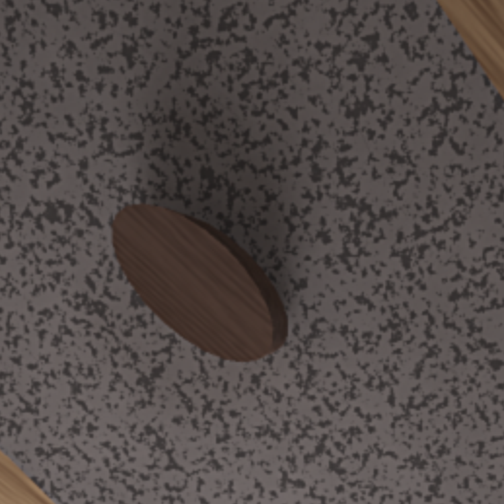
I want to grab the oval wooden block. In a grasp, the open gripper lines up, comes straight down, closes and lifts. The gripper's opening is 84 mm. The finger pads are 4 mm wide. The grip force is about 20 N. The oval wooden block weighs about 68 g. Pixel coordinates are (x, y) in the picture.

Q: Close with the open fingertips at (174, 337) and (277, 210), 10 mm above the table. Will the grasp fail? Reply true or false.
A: false
